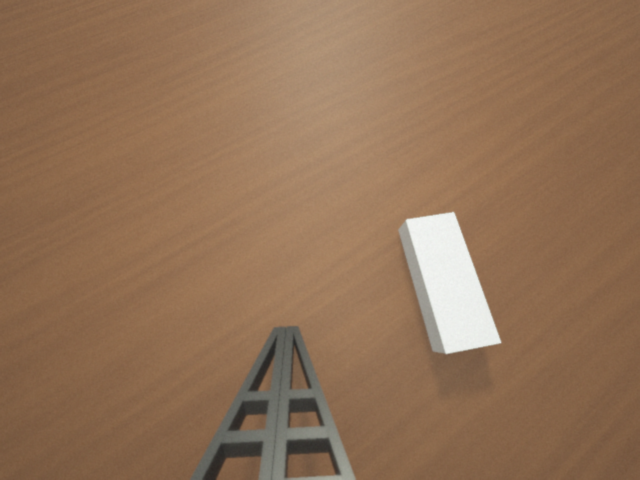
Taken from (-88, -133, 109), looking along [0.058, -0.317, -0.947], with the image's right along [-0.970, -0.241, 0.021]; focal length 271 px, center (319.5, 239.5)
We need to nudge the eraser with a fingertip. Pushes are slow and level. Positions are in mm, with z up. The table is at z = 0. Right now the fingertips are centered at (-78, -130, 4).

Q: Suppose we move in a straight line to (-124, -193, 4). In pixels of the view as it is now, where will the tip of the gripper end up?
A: (429, 210)

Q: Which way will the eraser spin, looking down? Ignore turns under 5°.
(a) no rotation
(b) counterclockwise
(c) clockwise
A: c
